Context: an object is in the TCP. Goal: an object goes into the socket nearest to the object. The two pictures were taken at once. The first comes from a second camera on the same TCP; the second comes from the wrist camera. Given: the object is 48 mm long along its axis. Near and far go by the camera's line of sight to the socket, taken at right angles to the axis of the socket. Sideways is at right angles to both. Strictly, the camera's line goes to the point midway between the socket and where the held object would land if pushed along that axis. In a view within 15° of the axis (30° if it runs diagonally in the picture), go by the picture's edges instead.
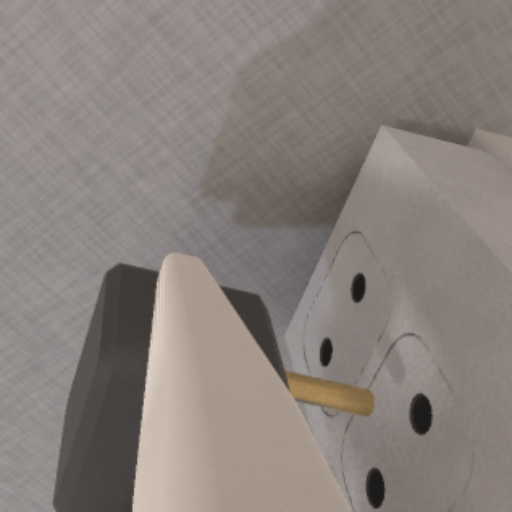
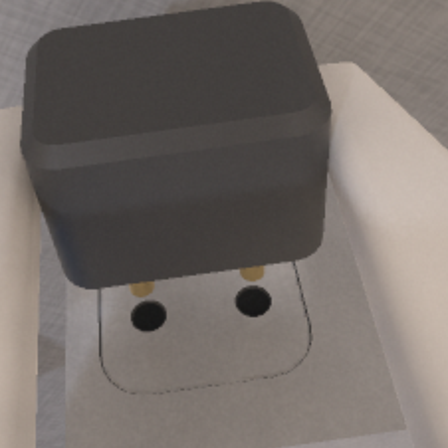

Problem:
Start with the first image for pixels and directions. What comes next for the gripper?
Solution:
It's lined up and straight, so guide it straight in.
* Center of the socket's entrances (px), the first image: [397, 452]
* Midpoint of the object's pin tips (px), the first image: [347, 441]
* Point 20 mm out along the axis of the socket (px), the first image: [289, 428]
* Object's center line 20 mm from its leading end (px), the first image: [238, 418]
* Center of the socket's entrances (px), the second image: [201, 308]
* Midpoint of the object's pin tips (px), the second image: [197, 280]
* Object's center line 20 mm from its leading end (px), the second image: [187, 206]
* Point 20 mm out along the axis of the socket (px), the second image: [191, 241]
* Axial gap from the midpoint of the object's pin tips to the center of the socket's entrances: 9.2 mm
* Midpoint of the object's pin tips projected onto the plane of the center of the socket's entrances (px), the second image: [201, 308]
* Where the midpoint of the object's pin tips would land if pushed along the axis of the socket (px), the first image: [397, 452]
